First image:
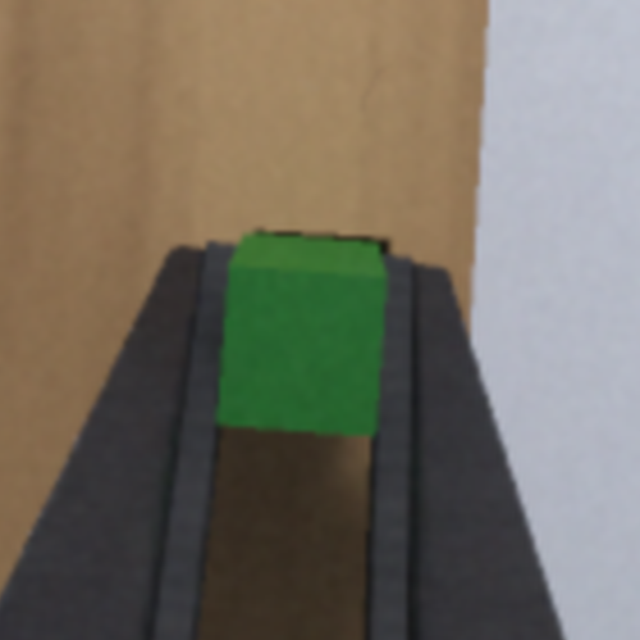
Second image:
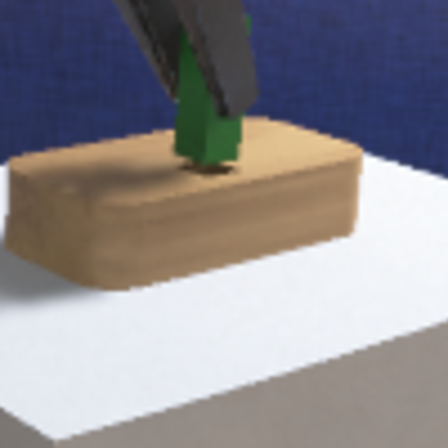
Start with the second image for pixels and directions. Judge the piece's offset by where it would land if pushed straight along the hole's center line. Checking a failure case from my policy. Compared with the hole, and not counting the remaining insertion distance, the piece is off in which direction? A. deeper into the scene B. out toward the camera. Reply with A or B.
A
